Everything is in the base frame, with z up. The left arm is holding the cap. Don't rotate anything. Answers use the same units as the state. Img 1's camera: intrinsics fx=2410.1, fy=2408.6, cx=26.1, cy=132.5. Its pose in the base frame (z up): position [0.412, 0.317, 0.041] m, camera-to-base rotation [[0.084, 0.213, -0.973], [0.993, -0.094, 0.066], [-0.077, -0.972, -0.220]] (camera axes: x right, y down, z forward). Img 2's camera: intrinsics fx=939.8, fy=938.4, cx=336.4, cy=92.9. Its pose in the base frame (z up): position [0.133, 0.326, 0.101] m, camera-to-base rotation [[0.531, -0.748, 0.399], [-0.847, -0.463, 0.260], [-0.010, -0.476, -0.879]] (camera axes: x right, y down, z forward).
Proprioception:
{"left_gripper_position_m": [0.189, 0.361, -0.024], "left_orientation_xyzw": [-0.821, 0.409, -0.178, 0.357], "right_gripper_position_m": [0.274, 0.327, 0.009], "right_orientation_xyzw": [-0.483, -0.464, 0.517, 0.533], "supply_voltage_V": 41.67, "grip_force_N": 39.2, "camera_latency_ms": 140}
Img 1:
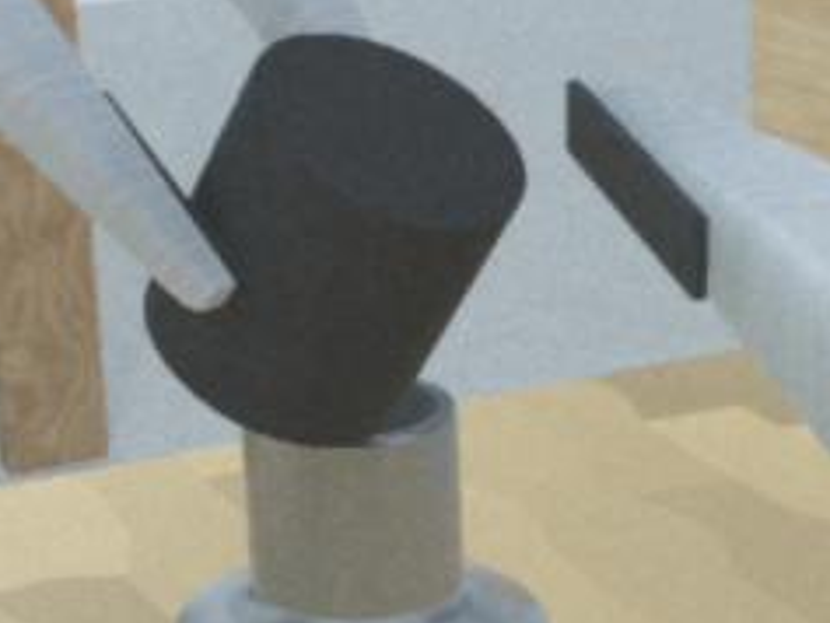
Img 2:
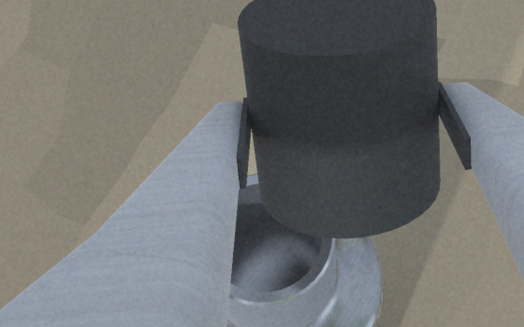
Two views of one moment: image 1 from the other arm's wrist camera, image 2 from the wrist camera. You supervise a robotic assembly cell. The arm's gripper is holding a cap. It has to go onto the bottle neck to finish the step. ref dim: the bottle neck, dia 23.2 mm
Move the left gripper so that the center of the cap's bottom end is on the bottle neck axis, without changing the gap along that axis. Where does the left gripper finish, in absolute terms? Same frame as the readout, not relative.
[0.178, 0.371, -0.024]

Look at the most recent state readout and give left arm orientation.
[-0.821, 0.409, -0.178, 0.357]
